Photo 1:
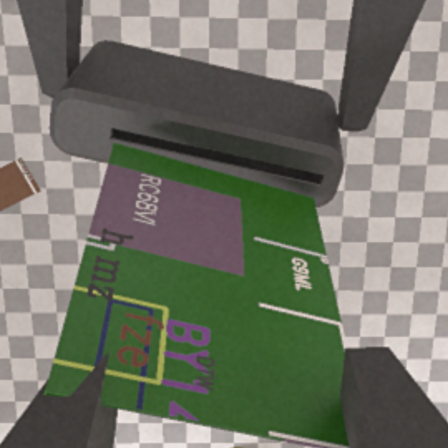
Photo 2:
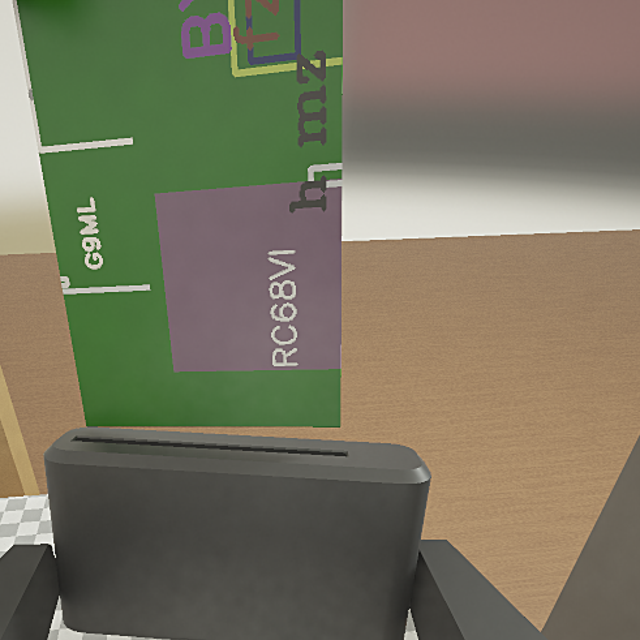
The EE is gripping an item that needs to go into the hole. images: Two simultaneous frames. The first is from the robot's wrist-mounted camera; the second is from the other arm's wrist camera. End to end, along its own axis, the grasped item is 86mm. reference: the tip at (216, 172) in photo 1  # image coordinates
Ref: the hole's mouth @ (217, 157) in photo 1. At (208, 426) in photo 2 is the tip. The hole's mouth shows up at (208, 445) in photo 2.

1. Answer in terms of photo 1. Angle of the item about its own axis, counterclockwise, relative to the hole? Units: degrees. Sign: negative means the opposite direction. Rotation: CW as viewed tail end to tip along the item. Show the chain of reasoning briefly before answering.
Across its tip, its midline runs from (118, 144) to (308, 197)
Matched to the hole, that would run from (117, 154) to (311, 189)
So it's rolled about 6° clockwise
Answer: -6
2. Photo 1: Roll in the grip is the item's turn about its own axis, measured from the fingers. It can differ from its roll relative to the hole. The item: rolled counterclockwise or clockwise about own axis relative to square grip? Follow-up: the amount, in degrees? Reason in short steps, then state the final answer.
Across its tip, its midline runs from (118, 144) to (308, 197)
Square in the fingers, that would run from (117, 173) to (315, 170)
So it's rolled about 18° clockwise
Answer: Clockwise, 18°
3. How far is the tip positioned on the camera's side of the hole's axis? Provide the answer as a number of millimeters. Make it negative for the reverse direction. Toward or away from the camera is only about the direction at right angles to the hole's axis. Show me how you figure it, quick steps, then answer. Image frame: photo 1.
Photo 1: tip at (216, 172), hole at (217, 157)
Photo 2: tip at (208, 426), hole at (208, 445)
Let g be the gap along the axis, d the offset away from photo 1's camera, and s the offset to the right in photo 1
s ≈ 0.4 mm
In photo 1 it looks 3.8 mm out along the axis: 0.44 g + 0.9 d = 3.8
In photo 2 it looks 4.0 mm out along the axis: 0.94 g + 0.34 d + 0.04 s = 4.0
Solving: g = 3.3 mm, d = 2.6 mm
Answer: -2.6
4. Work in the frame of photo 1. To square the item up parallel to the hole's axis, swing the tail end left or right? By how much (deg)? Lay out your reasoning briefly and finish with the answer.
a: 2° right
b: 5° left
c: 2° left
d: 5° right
Tip at (216, 172)
50 mm back along its center line: (216, 289)
If it were straight, that would be at (194, 285)
The difference has a component of 21.9 px right
At about 4.99 px/mm, that's 21.9 / 4.99 = 4.4 mm
Its tail end leans asin(4.4 / 50) = 5° that way, so its tip points left
Answer: b
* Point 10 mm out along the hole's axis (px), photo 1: (214, 174)
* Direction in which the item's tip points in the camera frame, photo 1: [-0.04, -0.58, 0.81]
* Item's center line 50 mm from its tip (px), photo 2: (184, 150)
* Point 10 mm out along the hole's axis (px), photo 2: (209, 398)
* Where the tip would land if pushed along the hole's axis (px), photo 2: (208, 441)
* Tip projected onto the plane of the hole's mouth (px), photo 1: (217, 166)
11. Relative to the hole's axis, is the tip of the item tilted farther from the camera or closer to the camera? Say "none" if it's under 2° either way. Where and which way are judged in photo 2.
none
